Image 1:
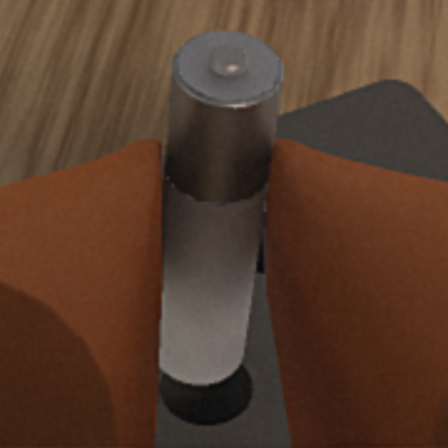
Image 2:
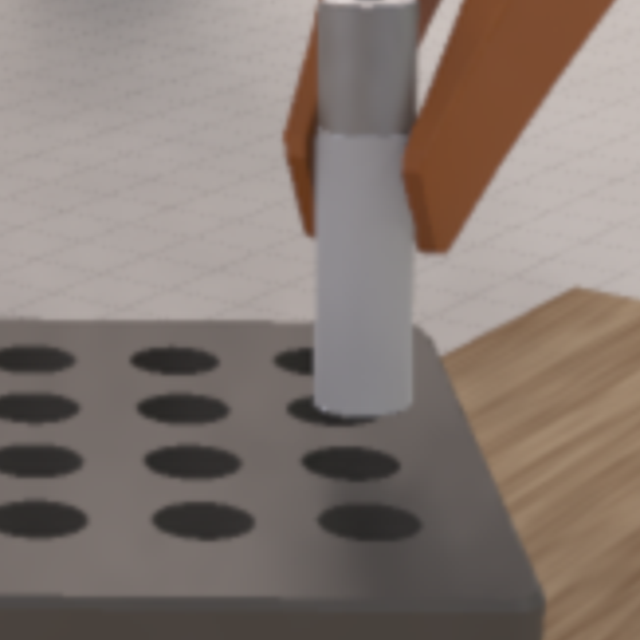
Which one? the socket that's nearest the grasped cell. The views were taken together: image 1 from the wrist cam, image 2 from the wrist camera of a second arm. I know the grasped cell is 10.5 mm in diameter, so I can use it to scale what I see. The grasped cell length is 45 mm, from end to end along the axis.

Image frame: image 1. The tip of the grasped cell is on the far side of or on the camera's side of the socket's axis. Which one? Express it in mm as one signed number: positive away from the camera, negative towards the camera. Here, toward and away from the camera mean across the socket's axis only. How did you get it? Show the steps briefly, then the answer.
Image 1: tip at [197, 348], socket at [206, 387]
Image 2: tip at [362, 405], socket at [350, 463]
Let g be the gap along the axis, d the offset away from image 1's camera, and s the offset to the right in image 1
s ≈ -1.0 mm
In image 1 it looks 4.4 mm out along the axis: 0.61 g + 0.79 d = 4.4
In image 2 it looks 6.3 mm out along the axis: 0.94 g - 0.33 d + 0.12 s = 6.3
Solving: g = 6.9 mm, d = 0.2 mm
So: 0.2
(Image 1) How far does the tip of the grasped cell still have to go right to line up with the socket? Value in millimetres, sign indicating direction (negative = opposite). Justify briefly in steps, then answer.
Tip at [197, 348], socket at [206, 387]
Gap along the axis ≈ 6.9 mm
Pushed straight in, it lands at [197, 386]
Its miss has a component of 9.0 px left
Scale that way ≈ 8.57 px/mm
Offset = 9.0 / 8.57 = 1.1 mm
So: 1.1
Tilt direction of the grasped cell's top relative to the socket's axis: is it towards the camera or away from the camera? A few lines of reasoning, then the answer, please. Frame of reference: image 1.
Tip at [197, 348]
30 mm back along its center line: [217, 167]
If it were straight, that would be at [199, 157]
The difference has a component of 9.7 px towards the camera
At about 6.92 px/mm, that's 9.7 / 6.92 = 1.4 mm
Its top leans asin(1.4 / 30) = 3° that way, so its tip points away from the camera
So: Towards
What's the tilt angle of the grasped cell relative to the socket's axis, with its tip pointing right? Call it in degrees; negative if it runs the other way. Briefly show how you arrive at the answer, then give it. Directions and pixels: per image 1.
Tip at [197, 348]
30 mm back along its center line: [217, 167]
If it were straight, that would be at [199, 157]
The difference has a component of 17.8 px right
At about 10.01 px/mm, that's 17.8 / 10.01 = 1.8 mm
Its top leans asin(1.8 / 30) = 3° that way, so its tip points left
So: -3
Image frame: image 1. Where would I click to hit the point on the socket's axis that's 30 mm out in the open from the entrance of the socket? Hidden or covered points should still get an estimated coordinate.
[209, 207]
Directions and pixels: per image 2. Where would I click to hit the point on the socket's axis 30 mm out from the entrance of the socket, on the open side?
[365, 198]
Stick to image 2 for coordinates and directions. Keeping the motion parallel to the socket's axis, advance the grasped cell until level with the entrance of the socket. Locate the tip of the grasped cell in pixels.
[359, 465]
